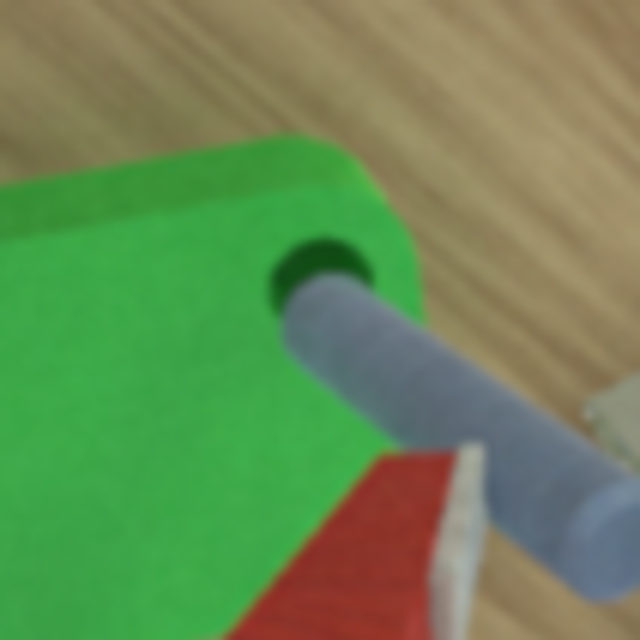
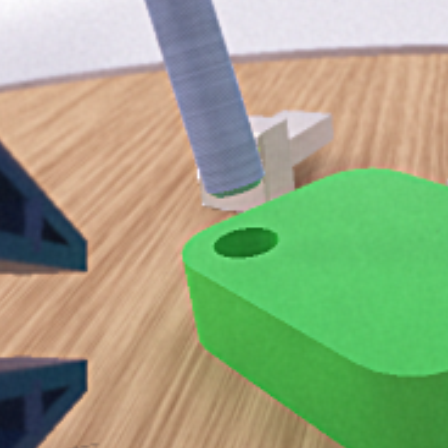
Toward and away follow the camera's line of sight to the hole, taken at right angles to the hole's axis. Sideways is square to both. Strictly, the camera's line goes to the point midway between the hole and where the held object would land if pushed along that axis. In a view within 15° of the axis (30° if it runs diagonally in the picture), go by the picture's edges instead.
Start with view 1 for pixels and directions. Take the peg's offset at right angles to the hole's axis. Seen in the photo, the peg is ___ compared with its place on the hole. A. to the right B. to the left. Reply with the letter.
B
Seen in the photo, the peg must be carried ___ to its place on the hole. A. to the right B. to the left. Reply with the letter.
A
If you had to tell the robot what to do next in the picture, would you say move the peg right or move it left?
I'd say move it right.
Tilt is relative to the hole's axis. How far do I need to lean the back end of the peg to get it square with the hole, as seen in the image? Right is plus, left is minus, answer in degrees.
-12.4°
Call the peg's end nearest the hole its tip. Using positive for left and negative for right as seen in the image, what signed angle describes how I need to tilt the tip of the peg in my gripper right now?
-12.4°
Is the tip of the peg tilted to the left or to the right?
The tip is tilted to the left.
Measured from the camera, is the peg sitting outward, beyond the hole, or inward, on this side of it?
Inward
